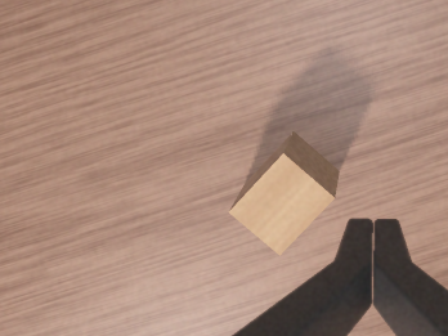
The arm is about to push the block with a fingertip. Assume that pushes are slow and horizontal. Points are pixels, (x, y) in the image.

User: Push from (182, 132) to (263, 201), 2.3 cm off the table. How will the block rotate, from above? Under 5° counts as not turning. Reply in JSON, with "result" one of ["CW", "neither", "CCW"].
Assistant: {"result": "CCW"}
